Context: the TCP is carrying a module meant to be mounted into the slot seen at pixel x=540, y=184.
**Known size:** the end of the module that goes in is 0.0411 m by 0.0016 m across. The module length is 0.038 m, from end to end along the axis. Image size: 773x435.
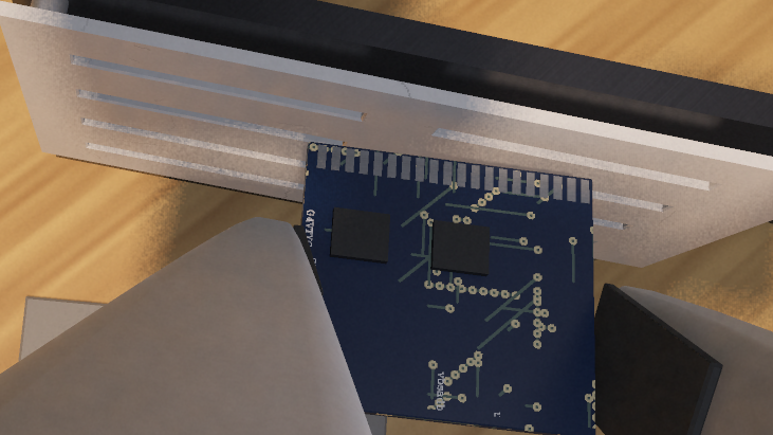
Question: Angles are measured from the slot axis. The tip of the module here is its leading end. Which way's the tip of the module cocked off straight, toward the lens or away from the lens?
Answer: Away
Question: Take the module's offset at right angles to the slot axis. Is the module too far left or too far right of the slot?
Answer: left
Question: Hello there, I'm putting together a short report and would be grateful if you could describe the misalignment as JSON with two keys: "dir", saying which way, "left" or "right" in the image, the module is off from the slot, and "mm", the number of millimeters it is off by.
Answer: {"dir": "left", "mm": 13.6}
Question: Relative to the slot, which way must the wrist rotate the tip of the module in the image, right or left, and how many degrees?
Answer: Right, 6 degrees
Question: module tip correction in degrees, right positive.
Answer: 6
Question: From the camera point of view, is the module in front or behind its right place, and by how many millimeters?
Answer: In front, 22.4 mm
